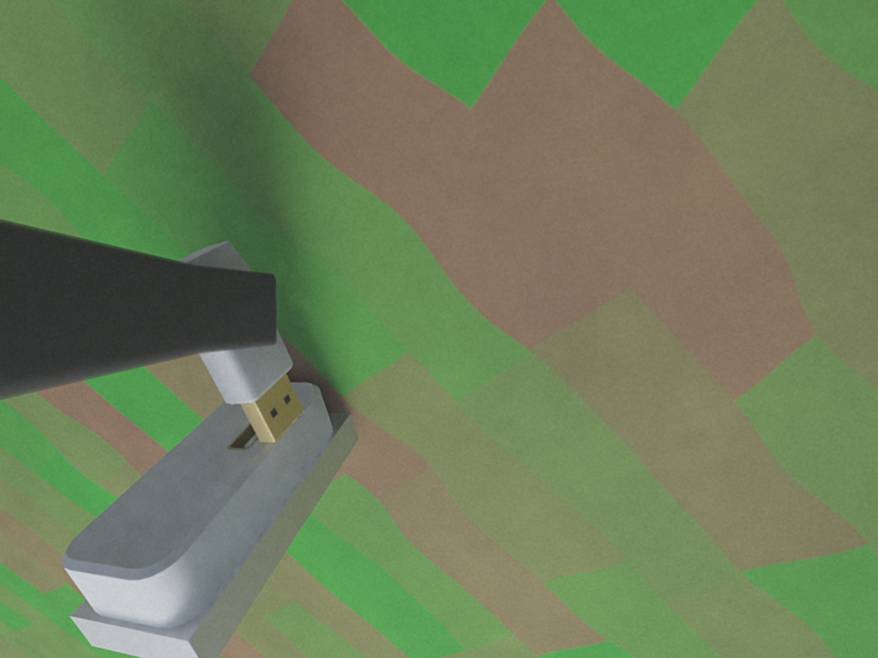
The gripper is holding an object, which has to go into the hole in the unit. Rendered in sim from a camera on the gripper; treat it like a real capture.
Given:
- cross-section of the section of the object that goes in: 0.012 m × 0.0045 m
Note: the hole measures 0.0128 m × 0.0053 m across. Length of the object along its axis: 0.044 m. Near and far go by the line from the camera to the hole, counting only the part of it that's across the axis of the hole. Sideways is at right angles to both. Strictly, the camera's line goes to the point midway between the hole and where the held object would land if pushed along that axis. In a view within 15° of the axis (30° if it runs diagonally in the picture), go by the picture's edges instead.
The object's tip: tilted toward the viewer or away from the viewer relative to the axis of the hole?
Toward

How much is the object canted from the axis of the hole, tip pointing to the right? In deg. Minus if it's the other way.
4.6

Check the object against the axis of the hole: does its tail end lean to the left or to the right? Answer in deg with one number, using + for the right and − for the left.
-4.6

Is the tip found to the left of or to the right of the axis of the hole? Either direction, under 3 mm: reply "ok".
Right

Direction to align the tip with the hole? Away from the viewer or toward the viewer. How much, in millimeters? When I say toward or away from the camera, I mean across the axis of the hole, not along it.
Away, 8.1 mm
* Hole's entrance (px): x=253, y=431
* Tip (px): x=283, y=426
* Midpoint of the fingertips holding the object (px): x=231, y=309
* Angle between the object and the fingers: 64.5 deg
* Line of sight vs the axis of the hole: 60.6 deg
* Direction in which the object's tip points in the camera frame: [0.29, 0.88, 0.38]
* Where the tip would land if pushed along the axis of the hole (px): x=286, y=435
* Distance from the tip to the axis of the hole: 10.4 mm
